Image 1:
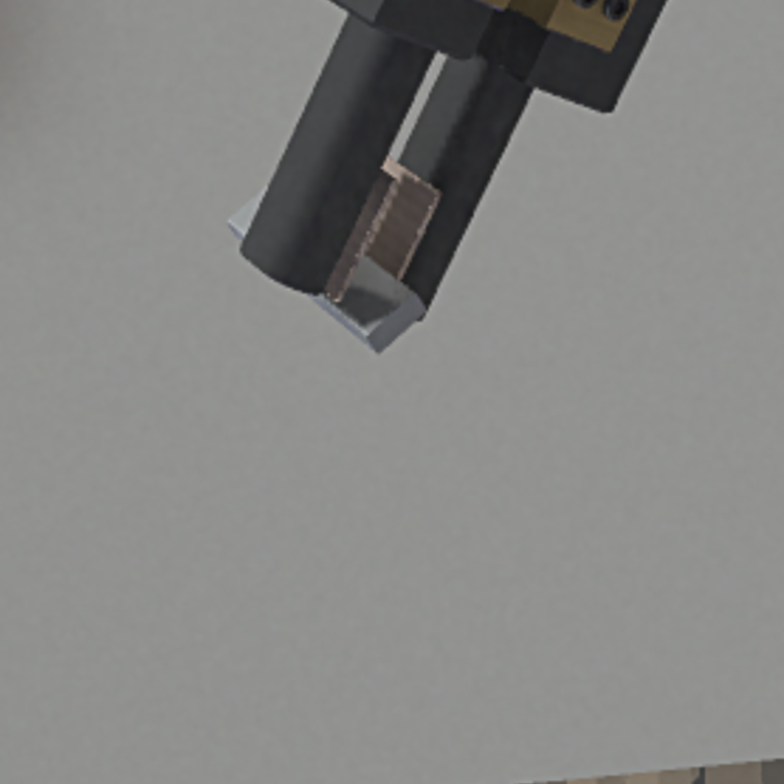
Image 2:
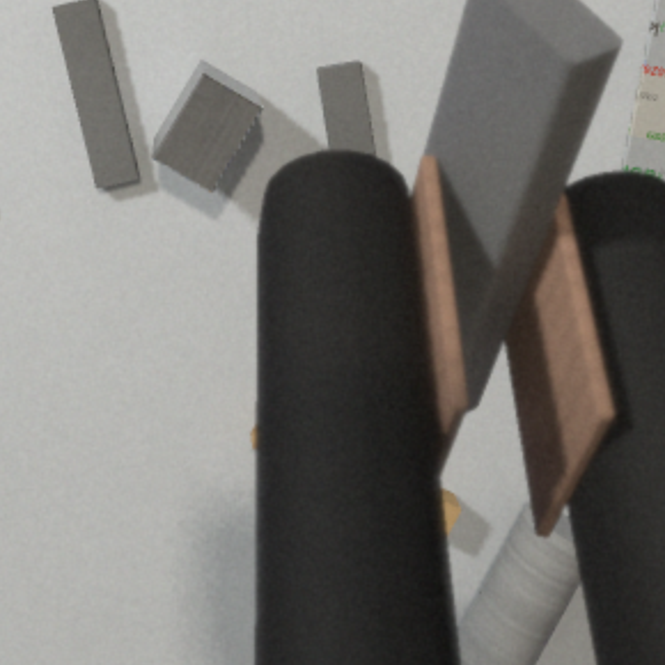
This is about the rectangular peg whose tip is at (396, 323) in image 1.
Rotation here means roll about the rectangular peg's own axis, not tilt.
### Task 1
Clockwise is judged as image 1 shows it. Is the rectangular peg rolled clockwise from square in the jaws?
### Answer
Yes
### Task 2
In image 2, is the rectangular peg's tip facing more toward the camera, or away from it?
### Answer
Away
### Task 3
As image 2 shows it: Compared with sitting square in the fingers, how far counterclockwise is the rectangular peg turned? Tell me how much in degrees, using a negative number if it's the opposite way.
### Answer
31
